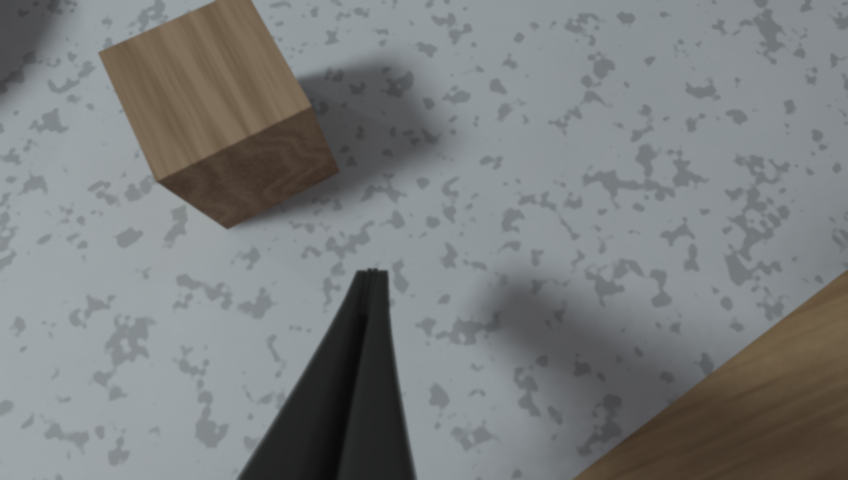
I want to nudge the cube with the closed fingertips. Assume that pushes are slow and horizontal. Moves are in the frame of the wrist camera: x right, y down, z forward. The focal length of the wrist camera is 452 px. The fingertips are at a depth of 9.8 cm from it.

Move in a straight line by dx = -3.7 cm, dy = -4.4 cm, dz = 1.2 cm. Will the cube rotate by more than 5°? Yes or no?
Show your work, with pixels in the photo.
The push goes from (374, 300) to (228, 110).
In the photo, it goes mostly up.
The center of mass is at (235, 120). Projected to the push's height, it's at (213, 92).
The push's line passes through the center of mass.
Pushing up, through the center of mass, slides it with almost no turn.
Answer: No

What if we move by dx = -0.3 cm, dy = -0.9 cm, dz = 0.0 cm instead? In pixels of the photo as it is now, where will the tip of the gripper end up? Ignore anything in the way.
(361, 257)

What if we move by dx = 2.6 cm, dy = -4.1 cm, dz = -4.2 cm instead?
(544, 10)
